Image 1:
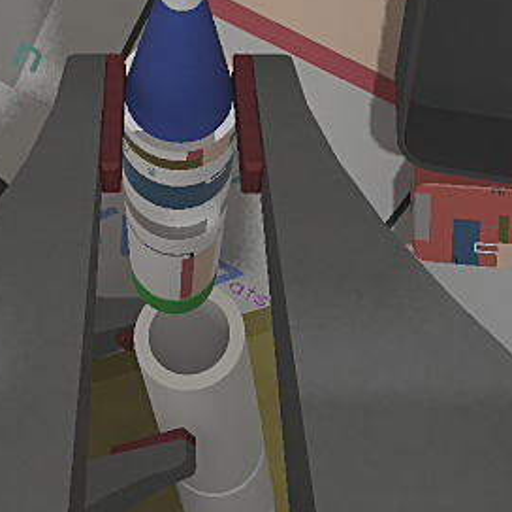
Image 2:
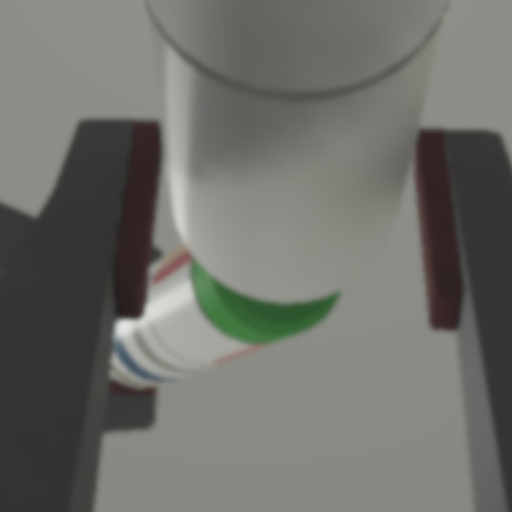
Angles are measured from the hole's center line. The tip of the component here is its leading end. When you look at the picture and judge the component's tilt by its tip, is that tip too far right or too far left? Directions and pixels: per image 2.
The tip is too far right.
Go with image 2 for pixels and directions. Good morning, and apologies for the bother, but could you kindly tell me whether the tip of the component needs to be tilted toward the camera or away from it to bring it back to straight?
Away
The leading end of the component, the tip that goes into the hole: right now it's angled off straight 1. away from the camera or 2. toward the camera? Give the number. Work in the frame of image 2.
2
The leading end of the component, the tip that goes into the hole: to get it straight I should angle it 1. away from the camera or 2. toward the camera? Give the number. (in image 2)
1
